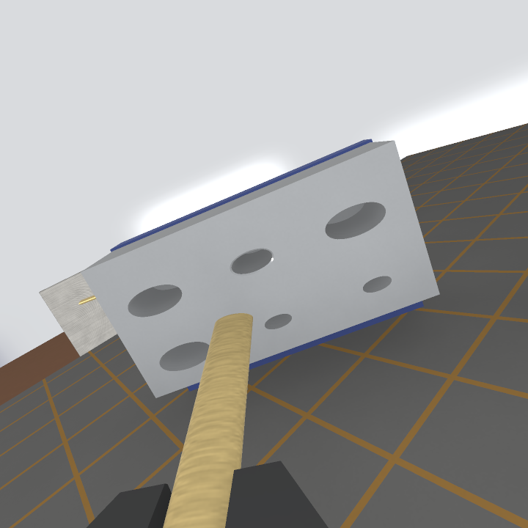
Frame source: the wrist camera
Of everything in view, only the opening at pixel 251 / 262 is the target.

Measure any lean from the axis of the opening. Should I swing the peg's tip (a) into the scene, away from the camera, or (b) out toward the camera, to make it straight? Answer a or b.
a

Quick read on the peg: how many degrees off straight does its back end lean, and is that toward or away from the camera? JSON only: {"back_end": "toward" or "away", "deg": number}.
{"back_end": "away", "deg": 6}

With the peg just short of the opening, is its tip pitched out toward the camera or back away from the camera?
Out toward the camera

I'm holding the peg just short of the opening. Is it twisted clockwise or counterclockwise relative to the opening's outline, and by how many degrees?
Clockwise, 9 degrees.

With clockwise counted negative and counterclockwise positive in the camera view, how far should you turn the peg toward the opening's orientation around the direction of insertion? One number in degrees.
+9°

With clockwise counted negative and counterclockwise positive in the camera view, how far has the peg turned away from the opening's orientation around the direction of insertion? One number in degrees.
-9°

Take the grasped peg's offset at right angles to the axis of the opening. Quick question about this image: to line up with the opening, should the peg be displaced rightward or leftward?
It should be displaced rightward.

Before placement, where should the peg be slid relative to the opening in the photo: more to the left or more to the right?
It should be slid more to the right.

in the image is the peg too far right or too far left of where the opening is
too far left

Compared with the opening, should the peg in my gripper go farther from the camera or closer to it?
It should go closer to the camera.

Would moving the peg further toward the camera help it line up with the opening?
Yes
